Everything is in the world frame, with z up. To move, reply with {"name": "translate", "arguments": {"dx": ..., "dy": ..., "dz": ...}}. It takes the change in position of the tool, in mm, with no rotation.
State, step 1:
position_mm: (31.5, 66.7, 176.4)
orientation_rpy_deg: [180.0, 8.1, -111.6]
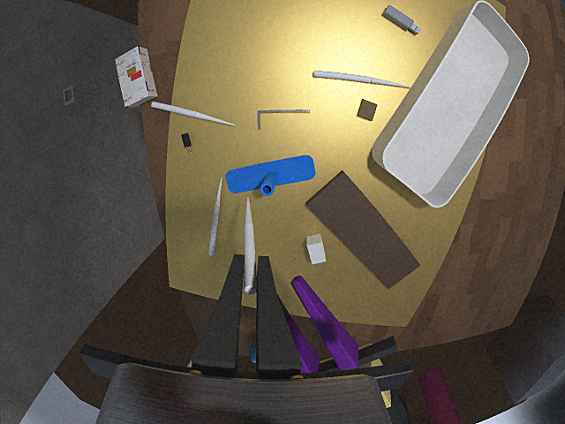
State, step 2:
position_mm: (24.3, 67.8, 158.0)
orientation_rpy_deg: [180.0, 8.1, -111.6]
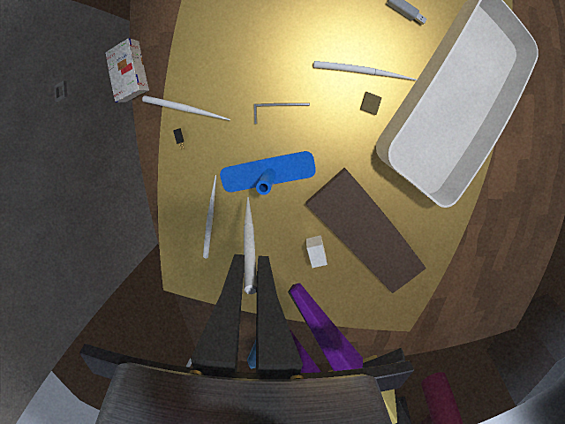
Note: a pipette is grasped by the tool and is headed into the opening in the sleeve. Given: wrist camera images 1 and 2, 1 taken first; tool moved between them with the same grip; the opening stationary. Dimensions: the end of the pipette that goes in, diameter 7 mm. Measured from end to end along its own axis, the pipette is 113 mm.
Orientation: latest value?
[180.0, 8.1, -111.6]

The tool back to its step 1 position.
{"name": "translate", "arguments": {"dx": 7.2, "dy": -1.1, "dz": 18.4}}
